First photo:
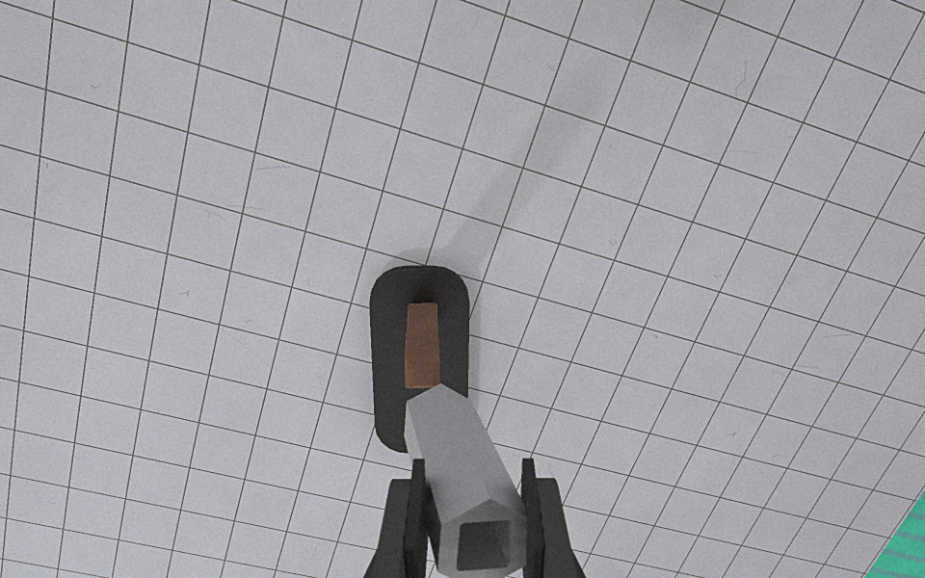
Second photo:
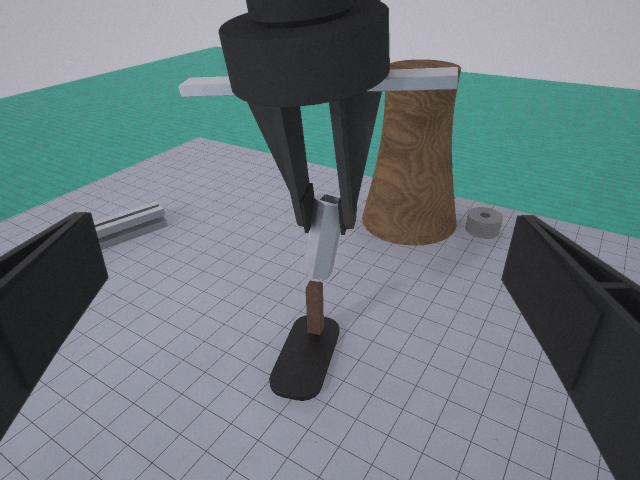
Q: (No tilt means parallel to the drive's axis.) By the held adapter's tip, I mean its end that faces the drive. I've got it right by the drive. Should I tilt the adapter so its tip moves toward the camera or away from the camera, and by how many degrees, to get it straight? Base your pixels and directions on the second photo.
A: Tip away from the camera, 3°
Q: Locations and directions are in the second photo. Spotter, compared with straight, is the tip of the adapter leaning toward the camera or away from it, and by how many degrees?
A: Toward the camera, 3°
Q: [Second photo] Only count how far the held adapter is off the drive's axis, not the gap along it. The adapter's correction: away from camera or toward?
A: Away from the camera.
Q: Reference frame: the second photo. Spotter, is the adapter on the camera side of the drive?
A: Yes
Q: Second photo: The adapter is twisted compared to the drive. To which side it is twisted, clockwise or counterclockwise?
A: Clockwise
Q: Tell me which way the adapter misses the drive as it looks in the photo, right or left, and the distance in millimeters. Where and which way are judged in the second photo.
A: Right, 2.5 millimeters
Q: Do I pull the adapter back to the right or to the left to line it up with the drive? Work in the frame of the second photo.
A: left
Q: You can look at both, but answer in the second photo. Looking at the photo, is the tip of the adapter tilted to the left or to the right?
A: To the left.
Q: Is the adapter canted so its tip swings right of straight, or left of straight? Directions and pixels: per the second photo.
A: Left
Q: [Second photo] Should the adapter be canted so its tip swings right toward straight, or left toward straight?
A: Right
